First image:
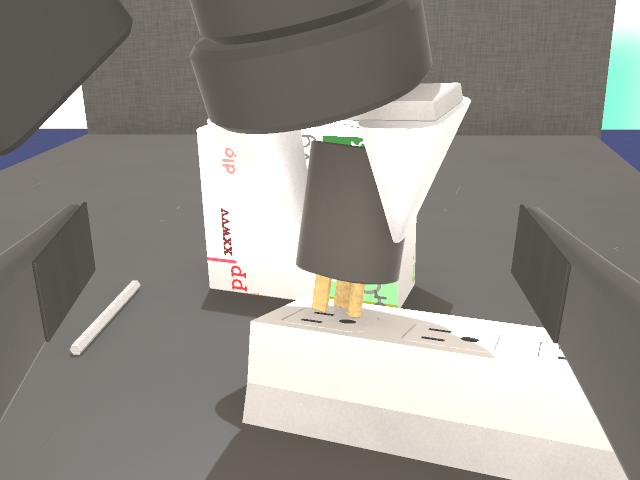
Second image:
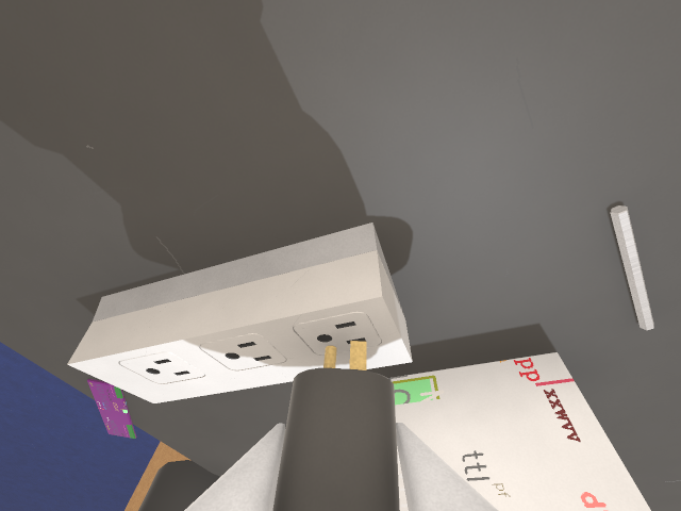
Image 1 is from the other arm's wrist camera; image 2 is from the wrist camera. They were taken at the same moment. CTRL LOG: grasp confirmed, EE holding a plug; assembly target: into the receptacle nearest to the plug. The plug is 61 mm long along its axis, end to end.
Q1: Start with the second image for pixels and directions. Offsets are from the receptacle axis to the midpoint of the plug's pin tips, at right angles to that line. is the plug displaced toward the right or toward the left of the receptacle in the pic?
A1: toward the right
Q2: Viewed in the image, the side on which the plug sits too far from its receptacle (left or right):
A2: Right
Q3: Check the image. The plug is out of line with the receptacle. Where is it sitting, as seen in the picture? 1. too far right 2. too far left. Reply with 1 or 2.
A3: 1
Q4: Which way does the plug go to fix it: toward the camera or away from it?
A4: Toward the camera, 8.8 mm.
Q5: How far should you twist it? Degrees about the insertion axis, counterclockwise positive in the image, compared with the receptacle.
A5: +19.7
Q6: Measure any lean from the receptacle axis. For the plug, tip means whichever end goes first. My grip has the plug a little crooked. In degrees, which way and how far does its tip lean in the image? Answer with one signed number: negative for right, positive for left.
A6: -4.0°
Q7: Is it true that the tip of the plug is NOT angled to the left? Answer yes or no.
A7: yes
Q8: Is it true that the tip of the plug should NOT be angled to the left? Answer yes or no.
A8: no
